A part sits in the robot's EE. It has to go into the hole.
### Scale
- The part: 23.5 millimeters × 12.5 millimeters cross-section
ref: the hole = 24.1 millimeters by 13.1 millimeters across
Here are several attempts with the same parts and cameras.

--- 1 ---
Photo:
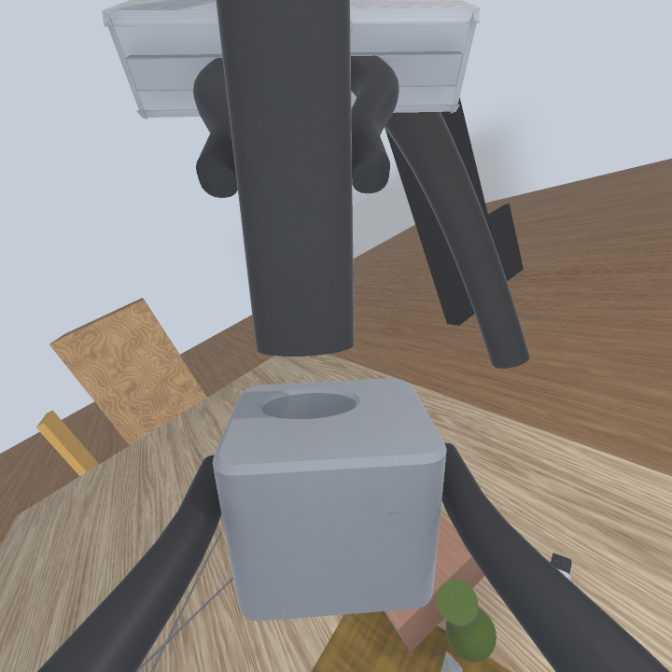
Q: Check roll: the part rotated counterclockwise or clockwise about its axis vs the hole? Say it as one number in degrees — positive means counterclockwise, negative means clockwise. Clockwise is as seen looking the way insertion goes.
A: 0
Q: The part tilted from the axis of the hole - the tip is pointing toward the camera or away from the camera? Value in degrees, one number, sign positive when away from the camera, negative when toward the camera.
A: 0
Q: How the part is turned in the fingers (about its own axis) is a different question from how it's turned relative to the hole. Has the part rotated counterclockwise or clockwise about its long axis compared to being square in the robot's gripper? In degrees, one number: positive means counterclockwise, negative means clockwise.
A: 0
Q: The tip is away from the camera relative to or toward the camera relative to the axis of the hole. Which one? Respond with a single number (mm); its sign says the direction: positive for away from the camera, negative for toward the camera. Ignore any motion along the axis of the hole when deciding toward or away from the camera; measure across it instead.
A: 0
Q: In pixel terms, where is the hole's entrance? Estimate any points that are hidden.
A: (309, 402)
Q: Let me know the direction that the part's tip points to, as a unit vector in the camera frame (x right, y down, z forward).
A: [0.03, 0.94, 0.34]

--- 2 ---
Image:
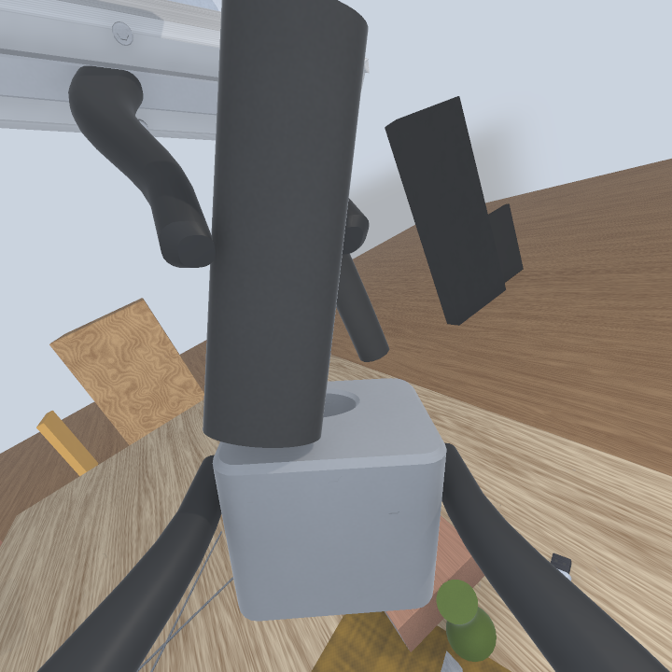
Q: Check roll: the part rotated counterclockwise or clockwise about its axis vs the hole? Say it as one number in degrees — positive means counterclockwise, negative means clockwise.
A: 2
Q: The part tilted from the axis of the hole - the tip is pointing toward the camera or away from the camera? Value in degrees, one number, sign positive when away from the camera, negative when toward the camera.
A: -7
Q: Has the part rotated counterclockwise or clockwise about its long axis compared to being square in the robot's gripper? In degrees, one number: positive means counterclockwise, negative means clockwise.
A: -22
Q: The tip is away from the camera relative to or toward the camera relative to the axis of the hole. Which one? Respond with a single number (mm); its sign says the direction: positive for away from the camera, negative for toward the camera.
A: -17
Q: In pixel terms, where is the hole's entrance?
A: (309, 402)
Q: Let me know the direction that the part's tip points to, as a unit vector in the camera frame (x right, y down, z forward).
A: [-0.11, 0.98, 0.19]

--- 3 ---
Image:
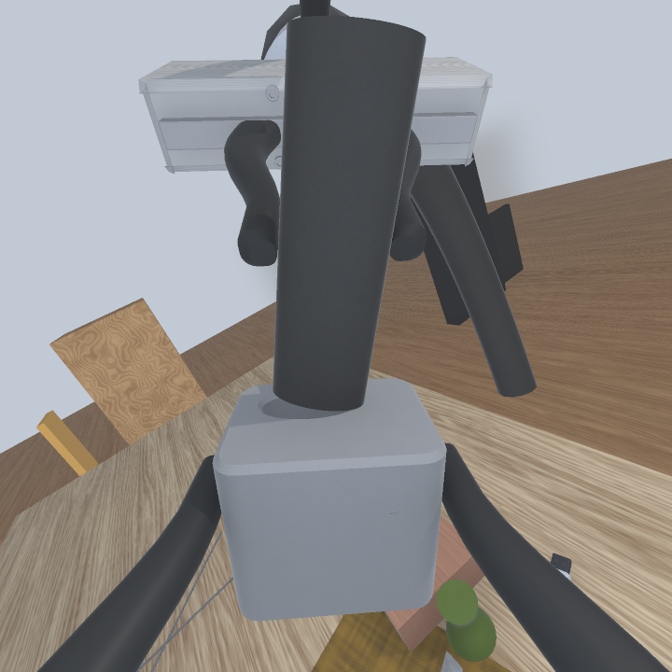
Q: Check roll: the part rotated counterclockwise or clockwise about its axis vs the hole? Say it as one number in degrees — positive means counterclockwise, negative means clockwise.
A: -9
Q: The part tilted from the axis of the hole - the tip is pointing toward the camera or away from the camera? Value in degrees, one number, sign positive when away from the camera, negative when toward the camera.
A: 6
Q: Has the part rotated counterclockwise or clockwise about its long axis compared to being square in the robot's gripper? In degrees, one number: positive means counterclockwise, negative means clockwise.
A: -10
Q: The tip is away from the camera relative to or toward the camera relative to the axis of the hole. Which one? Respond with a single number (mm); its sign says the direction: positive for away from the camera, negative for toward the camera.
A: 0
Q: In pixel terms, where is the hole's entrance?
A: (309, 402)
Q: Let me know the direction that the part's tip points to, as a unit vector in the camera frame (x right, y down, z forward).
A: [-0.11, 0.90, 0.41]

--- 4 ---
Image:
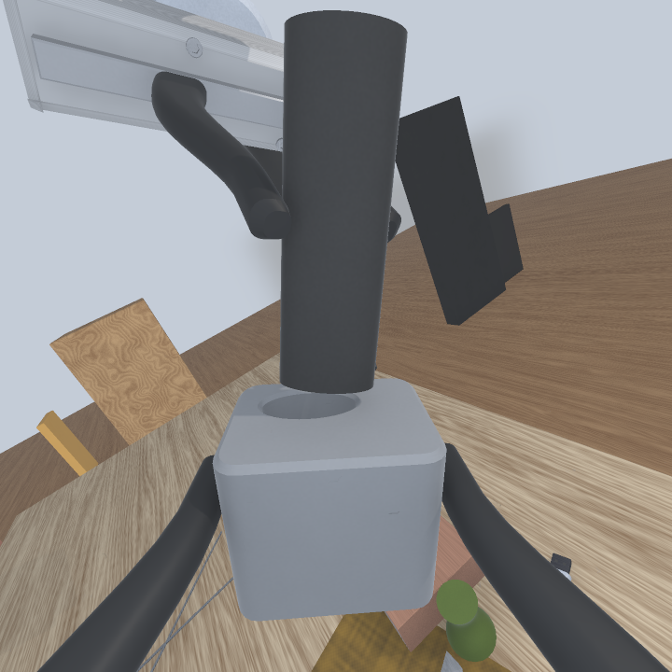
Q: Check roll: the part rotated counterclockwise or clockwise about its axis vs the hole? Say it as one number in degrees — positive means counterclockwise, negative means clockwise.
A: -3
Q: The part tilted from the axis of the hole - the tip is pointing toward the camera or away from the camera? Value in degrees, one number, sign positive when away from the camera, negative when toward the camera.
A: -3
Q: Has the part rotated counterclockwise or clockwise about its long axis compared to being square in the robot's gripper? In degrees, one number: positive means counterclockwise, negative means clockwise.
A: -28
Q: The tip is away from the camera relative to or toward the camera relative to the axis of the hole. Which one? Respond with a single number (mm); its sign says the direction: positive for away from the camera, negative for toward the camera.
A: 0
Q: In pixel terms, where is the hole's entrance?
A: (309, 402)
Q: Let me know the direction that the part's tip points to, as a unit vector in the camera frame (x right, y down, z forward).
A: [-0.06, 0.96, 0.28]

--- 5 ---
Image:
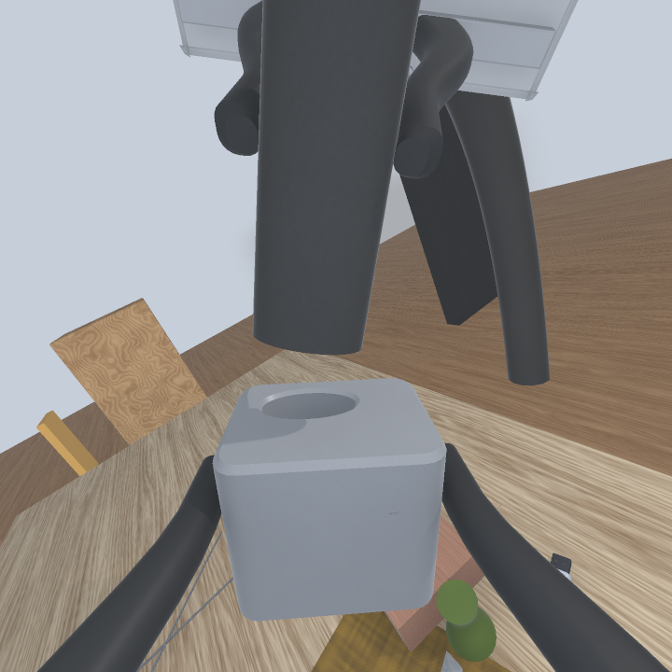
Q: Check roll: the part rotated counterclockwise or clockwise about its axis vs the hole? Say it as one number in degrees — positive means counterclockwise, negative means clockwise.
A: -7
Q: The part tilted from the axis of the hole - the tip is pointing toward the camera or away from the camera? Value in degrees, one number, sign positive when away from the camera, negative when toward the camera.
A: 5
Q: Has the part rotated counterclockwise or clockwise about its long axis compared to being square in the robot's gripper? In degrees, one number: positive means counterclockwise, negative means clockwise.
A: 0
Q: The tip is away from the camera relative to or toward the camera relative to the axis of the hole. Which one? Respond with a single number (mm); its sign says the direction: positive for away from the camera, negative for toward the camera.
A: -8
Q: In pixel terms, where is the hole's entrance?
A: (309, 402)
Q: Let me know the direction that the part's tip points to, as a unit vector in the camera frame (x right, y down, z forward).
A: [-0.12, 0.91, 0.39]

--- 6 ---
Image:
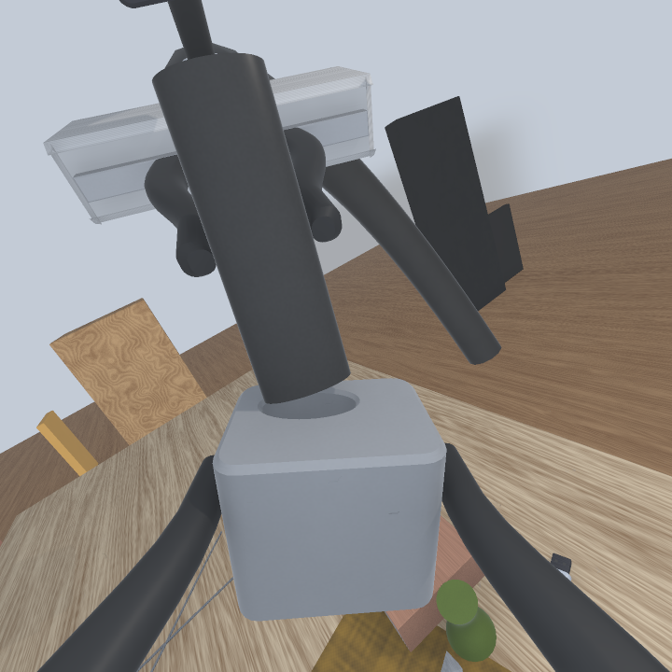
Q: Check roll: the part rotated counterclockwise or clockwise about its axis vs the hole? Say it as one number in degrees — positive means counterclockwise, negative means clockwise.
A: 11
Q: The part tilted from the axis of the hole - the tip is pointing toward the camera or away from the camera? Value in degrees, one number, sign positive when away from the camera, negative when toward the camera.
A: -7
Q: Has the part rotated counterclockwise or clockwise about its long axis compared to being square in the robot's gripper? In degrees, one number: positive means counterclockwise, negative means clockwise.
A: 2
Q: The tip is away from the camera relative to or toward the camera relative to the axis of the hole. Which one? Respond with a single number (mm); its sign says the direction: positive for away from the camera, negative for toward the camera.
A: 3
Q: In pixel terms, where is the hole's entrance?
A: (309, 402)
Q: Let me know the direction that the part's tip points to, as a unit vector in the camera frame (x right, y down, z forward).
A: [0.26, 0.93, 0.24]

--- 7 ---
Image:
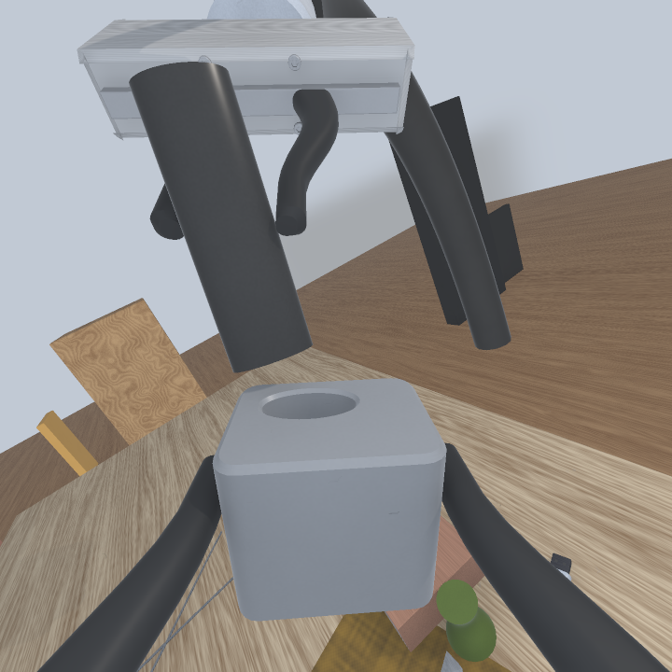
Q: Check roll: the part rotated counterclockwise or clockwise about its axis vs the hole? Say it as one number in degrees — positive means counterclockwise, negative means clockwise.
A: 18
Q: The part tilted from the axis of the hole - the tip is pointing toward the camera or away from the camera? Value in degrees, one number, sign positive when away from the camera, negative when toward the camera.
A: -10
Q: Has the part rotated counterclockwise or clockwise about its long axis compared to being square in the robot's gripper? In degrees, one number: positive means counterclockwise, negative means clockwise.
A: 17
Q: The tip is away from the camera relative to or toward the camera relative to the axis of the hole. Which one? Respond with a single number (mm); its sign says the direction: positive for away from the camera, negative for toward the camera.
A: 14
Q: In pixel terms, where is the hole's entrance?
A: (309, 402)
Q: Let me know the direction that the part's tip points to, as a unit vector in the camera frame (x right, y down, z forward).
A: [0.28, 0.94, 0.19]

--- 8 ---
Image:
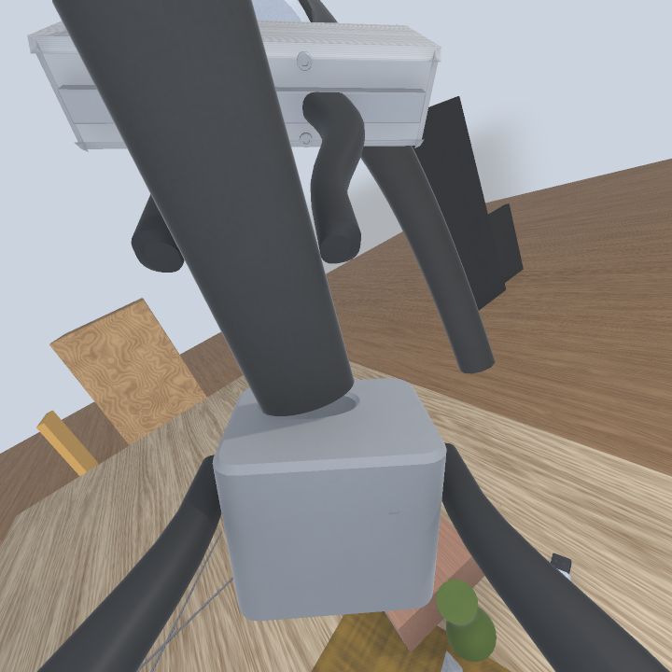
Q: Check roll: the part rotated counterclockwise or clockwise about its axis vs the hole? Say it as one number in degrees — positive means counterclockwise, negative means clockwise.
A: 5
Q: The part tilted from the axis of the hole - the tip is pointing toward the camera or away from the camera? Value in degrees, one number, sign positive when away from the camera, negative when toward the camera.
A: 14
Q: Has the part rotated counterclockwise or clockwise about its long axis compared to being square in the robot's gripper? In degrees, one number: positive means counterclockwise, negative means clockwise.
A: 2
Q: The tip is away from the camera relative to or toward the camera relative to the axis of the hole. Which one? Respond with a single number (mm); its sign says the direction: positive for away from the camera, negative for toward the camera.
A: -3
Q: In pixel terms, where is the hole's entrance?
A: (309, 402)
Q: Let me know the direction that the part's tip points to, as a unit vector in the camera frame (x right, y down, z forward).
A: [0.22, 0.80, 0.56]
